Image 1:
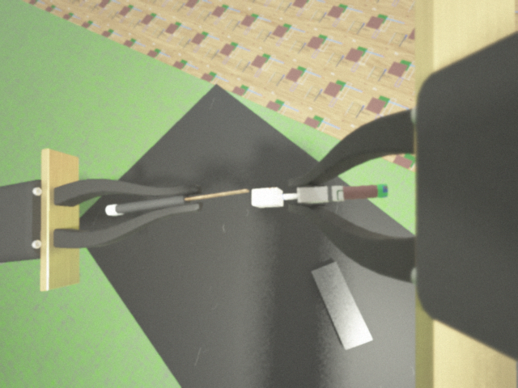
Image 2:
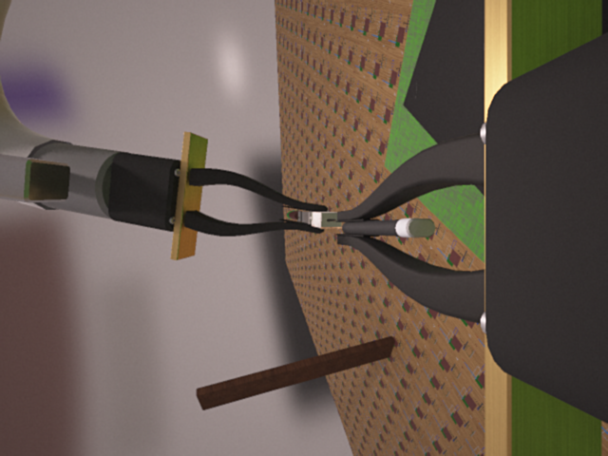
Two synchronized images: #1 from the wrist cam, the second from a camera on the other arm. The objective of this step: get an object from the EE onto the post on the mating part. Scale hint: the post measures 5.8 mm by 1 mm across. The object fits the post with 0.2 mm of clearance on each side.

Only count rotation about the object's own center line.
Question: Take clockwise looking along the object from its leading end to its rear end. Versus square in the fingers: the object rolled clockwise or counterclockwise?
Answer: counterclockwise
